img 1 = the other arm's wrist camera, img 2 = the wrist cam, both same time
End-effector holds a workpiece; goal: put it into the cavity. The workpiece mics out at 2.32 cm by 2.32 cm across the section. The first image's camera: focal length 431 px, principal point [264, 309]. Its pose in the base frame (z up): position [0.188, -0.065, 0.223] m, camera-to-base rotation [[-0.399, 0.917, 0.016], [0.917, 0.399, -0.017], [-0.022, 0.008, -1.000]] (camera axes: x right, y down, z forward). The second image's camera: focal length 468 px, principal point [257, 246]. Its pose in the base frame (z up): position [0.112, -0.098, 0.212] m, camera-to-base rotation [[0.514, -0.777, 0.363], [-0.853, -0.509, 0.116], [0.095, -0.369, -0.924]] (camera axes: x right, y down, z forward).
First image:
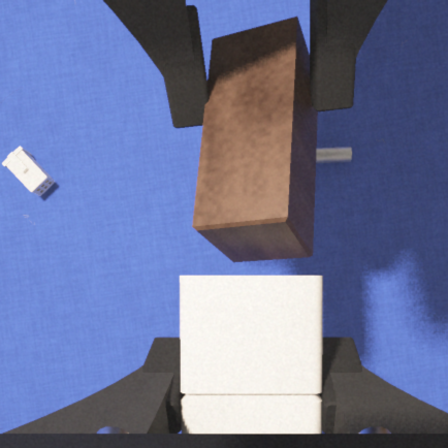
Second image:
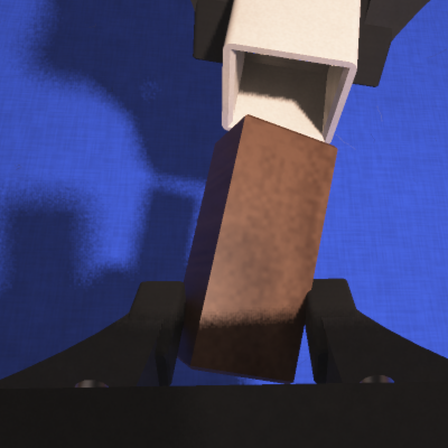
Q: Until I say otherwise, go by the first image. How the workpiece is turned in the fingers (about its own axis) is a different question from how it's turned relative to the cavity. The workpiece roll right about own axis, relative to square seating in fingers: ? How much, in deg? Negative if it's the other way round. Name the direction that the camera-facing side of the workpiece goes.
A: -22
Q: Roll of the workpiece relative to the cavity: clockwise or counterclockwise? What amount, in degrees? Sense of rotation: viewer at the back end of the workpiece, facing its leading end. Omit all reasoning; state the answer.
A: 20 deg clockwise
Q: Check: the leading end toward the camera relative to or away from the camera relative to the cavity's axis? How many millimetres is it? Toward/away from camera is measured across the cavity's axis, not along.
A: 6 mm away
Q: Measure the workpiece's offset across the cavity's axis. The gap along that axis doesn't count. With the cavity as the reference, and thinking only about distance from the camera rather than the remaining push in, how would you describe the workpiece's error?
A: Further from the camera than the target
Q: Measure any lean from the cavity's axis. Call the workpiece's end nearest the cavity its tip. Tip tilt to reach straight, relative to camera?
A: 16° away from the camera.
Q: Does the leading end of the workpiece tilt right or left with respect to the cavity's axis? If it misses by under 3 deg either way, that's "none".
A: left
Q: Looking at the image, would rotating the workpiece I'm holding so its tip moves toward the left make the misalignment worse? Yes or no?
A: Yes
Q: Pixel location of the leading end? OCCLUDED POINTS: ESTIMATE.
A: [256, 244]
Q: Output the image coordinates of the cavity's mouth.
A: [252, 277]
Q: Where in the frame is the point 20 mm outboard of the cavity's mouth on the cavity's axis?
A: [252, 191]
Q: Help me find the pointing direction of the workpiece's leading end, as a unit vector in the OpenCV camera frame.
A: [-0.06, 0.97, -0.24]
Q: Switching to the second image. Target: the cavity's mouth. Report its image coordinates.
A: [282, 100]
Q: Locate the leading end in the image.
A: [273, 143]
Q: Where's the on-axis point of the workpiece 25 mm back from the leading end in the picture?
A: [252, 241]
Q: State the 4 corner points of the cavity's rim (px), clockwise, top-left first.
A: [235, 53], [343, 71], [321, 138], [232, 124]
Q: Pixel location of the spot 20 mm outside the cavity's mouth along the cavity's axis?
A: [273, 169]
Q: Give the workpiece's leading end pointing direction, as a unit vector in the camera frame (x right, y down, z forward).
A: [0.20, -0.97, 0.14]
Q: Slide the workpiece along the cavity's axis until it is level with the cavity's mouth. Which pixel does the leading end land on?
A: [277, 116]
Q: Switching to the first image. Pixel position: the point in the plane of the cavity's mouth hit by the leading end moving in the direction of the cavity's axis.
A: [256, 278]
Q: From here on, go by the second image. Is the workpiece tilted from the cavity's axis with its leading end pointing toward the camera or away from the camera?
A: toward
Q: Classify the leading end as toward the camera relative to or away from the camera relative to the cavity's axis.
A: away
